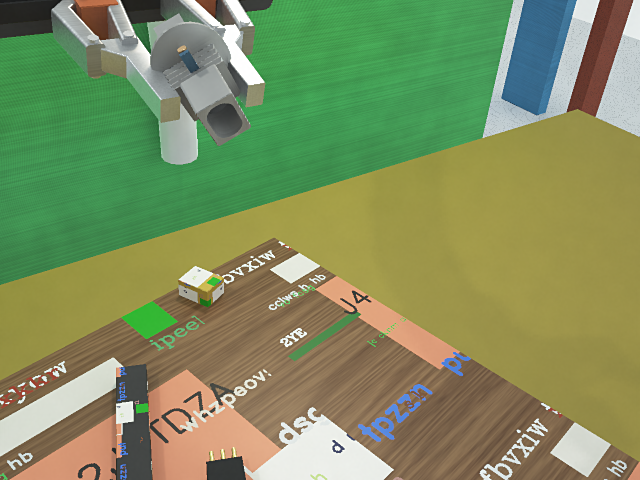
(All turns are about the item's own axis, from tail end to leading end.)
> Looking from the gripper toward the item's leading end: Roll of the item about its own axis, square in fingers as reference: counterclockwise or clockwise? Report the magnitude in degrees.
clockwise, 30.5°
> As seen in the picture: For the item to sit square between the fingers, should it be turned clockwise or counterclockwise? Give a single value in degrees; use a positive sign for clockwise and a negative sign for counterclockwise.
+30.5
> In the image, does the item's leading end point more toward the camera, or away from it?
toward
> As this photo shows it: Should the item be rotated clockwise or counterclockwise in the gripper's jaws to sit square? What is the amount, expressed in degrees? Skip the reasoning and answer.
clockwise, 30.5°
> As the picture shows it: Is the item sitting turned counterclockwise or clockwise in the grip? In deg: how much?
counterclockwise, 30.5°
